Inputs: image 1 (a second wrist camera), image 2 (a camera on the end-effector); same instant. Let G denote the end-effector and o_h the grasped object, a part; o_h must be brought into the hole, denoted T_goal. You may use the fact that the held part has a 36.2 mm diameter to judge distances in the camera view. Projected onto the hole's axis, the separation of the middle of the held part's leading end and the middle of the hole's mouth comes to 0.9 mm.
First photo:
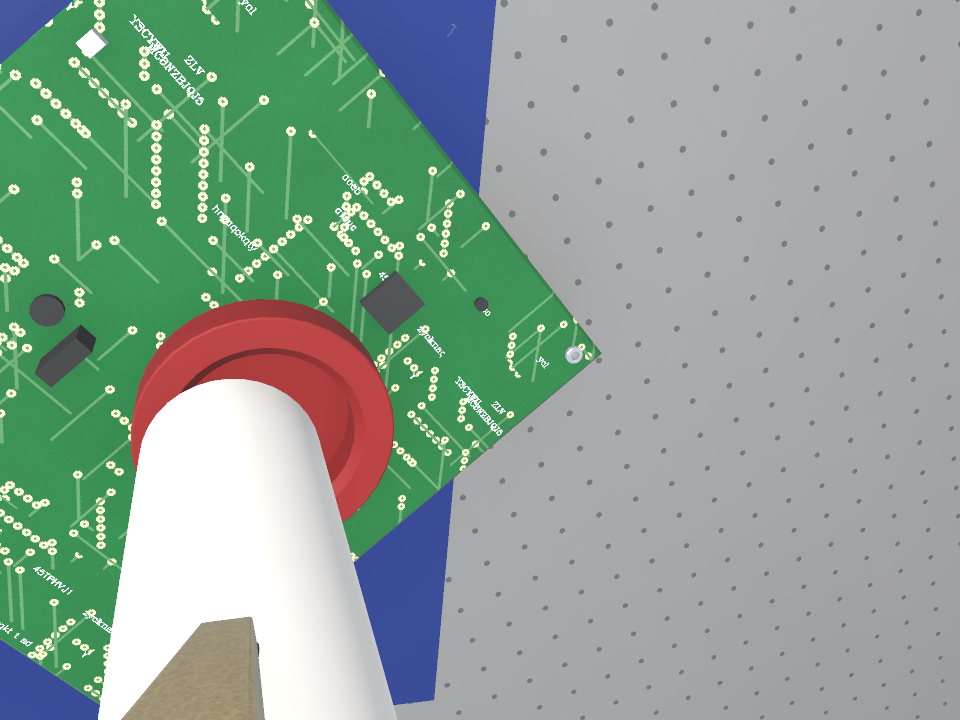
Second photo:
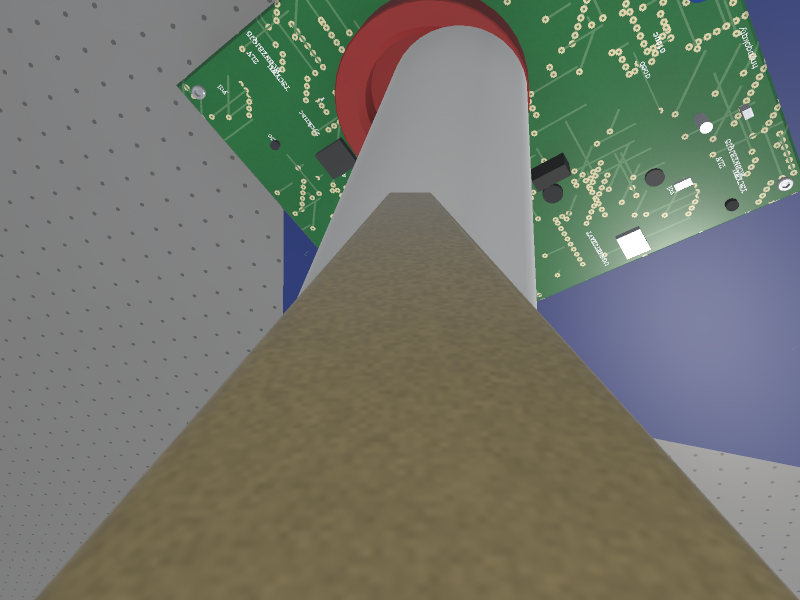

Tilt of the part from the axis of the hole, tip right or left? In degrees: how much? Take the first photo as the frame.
0°
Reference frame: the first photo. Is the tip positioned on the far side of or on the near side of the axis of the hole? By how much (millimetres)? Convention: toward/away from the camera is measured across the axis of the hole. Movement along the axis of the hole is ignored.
3.4 mm to the far side
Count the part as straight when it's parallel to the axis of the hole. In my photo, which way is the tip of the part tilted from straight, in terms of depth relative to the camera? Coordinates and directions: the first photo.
Away from the camera
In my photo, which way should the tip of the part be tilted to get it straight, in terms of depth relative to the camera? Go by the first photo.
Toward the camera
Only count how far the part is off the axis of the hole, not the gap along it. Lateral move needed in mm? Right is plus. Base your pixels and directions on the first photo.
7.5 mm
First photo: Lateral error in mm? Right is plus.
-7.5 mm
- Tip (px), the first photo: (232, 461)
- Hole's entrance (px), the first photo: (267, 440)
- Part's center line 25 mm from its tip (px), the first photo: (236, 519)
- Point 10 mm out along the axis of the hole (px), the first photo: (271, 462)
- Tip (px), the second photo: (458, 97)
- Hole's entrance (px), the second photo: (430, 106)
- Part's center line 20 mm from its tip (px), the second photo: (452, 129)
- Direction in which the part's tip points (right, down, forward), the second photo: [0.14, -0.64, 0.76]
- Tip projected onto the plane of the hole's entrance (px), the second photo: (458, 95)
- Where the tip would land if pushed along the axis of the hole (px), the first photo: (232, 459)
